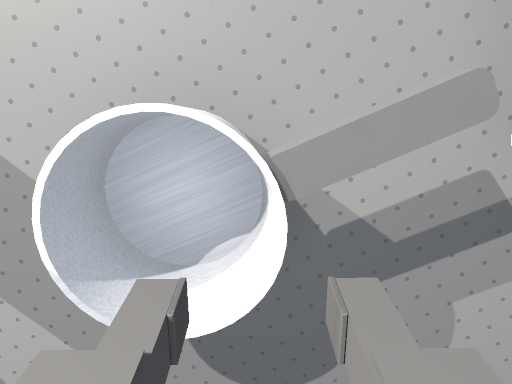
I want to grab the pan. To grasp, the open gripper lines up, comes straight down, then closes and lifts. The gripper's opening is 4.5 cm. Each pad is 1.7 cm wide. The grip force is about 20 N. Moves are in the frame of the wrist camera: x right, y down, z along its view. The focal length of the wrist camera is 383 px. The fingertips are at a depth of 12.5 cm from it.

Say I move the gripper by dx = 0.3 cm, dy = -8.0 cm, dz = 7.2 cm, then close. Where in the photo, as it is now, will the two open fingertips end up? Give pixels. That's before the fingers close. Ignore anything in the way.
(218, 104) and (306, 103)

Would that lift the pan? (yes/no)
no
